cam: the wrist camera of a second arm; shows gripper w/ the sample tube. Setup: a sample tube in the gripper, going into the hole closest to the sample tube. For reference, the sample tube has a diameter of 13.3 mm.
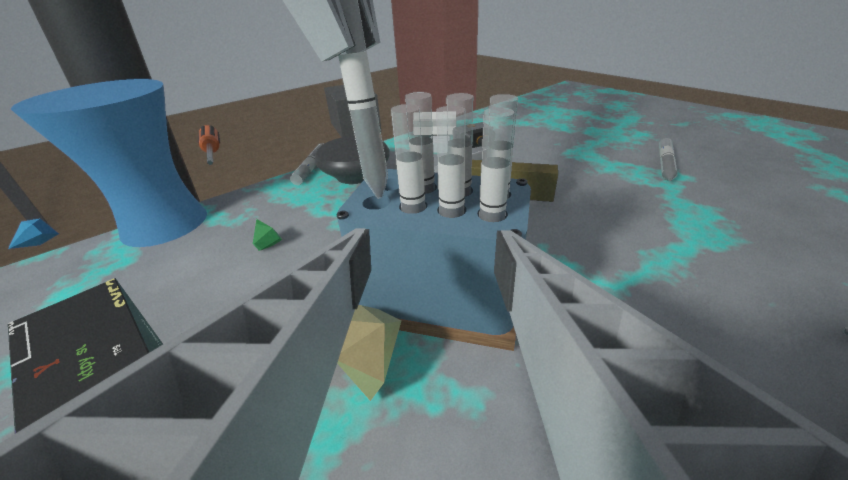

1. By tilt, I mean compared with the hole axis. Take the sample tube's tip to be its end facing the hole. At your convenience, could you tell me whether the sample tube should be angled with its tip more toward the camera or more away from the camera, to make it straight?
Away
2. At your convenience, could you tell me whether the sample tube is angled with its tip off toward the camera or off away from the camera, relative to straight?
Toward
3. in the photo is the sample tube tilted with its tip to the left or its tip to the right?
right
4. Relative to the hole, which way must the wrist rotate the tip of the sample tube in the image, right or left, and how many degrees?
Left, 3 degrees
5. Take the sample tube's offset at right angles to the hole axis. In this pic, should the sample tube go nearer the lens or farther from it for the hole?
Farther
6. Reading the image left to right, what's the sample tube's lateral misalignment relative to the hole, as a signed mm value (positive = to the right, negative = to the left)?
+2.3 mm
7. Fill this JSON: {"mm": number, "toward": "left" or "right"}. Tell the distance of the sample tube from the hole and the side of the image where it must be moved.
{"mm": 2.3, "toward": "left"}
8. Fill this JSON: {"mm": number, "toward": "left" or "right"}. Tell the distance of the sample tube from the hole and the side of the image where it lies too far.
{"mm": 2.3, "toward": "right"}
